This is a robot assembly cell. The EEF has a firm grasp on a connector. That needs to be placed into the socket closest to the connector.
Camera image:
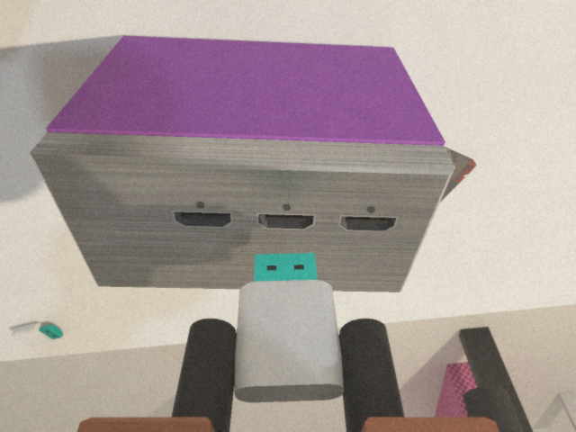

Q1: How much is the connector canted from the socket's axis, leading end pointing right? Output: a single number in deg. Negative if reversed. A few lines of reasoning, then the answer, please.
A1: Leading end at [284, 258]
30 mm back along its center line: [289, 388]
If it were straight, that would be at [285, 386]
The difference has a component of 3.8 px right
At about 5.45 px/mm, that's 3.8 / 5.45 = 0.7 mm
Its tail end leans asin(0.7 / 30) = 1° that way, so its leading end points left
=> -1
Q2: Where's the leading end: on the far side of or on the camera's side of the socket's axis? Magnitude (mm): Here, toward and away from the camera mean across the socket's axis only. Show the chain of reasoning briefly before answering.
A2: Leading end at [284, 258], socket at [285, 221]
Gap along the axis ≈ 13.8 mm
Pushed straight in, it lands at [284, 218]
Its miss has a component of 3.4 px towards the camera
Scale that way ≈ 2.67 px/mm
Offset = 3.4 / 2.67 = 1.3 mm
=> camera's side, 1.3 mm
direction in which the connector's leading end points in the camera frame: [-0.03, -0.72, 0.70]
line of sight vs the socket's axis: 45°
